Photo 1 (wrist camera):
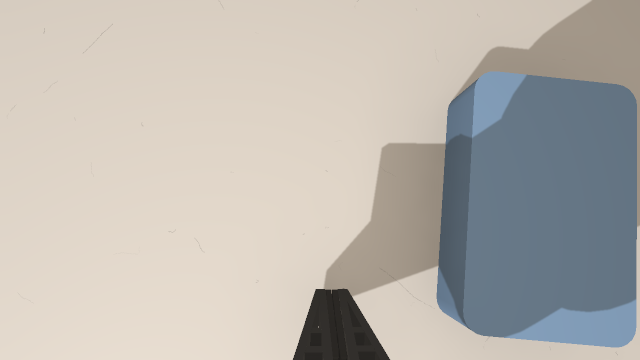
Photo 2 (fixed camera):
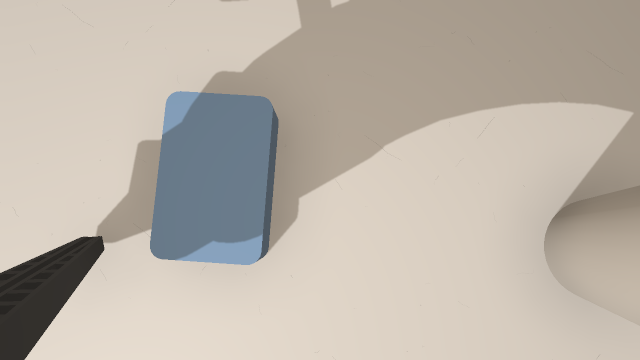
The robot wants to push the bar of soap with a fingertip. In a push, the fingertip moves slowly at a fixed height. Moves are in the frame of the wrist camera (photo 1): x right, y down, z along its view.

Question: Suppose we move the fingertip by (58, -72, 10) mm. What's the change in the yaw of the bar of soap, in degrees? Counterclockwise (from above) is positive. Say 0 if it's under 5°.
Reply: -19

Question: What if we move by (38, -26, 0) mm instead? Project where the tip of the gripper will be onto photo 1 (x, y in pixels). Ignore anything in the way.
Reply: (428, 231)

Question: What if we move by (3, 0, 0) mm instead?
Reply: (340, 298)

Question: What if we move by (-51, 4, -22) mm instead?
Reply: (179, 331)
